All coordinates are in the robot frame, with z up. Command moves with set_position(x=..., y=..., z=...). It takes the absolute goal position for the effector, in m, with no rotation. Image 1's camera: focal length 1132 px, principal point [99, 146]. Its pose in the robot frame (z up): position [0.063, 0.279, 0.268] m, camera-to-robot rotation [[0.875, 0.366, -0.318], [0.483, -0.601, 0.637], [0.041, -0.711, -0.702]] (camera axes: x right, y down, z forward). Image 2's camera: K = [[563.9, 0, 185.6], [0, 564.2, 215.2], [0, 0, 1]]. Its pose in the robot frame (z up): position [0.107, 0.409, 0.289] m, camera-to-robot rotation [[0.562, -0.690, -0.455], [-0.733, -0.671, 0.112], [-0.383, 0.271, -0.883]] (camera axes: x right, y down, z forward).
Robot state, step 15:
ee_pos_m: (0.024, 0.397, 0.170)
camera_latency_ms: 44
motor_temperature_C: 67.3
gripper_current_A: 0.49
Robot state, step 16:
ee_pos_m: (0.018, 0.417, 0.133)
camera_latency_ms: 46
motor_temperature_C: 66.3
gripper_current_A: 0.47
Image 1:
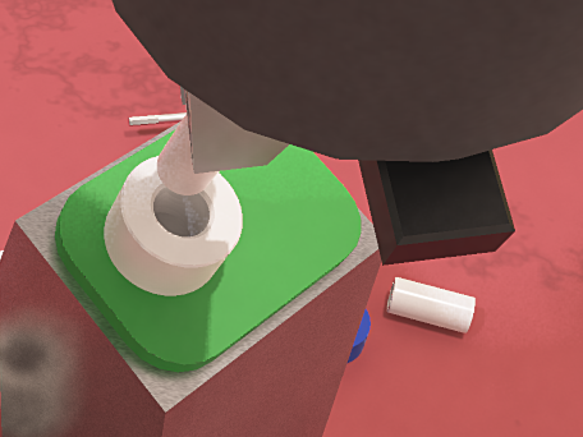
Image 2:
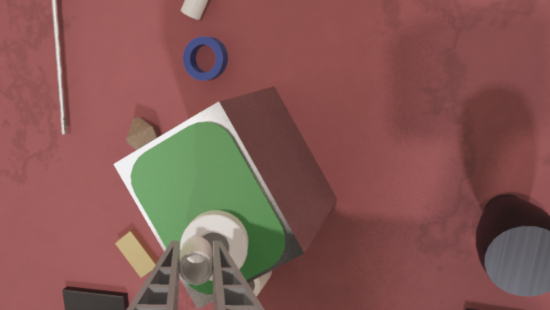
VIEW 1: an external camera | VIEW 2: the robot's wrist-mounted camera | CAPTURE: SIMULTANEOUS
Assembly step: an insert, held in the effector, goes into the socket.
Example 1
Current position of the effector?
(0.018, 0.417, 0.133)
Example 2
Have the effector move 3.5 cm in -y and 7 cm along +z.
set_position(x=0.018, y=0.382, z=0.203)
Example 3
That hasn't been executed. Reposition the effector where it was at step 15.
set_position(x=0.024, y=0.397, z=0.170)
